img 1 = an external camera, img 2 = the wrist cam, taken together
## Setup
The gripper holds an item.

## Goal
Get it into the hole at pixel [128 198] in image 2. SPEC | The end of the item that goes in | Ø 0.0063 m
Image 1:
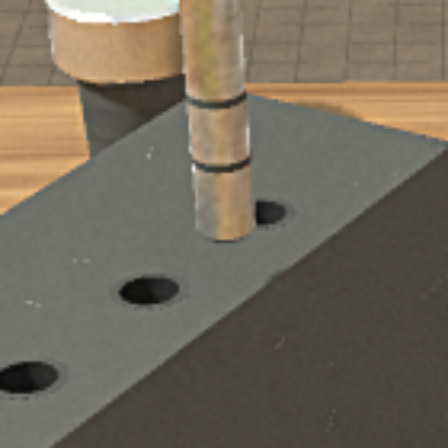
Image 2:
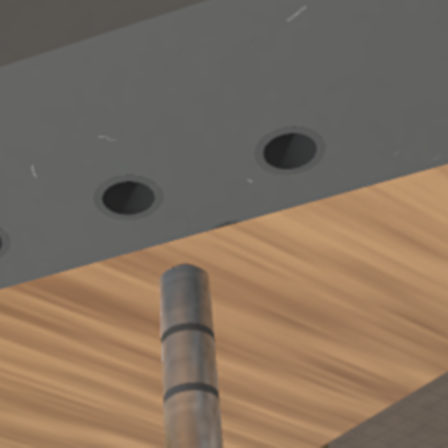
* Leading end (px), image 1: (227, 234)
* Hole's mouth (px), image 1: (149, 290)
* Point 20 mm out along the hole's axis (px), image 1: (133, 128)
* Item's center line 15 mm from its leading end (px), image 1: (217, 110)
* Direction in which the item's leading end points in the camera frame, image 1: [-0.01, 0.86, 0.52]
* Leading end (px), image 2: (184, 273)
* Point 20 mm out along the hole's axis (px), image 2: (129, 338)
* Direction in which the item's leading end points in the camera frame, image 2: [-0.07, -0.64, 0.76]
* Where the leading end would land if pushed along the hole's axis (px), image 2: (181, 226)
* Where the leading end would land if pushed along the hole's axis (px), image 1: (231, 292)

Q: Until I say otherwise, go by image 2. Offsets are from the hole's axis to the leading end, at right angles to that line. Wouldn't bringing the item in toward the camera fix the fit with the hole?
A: Yes

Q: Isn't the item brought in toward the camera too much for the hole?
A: No

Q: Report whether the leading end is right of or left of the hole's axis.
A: Right
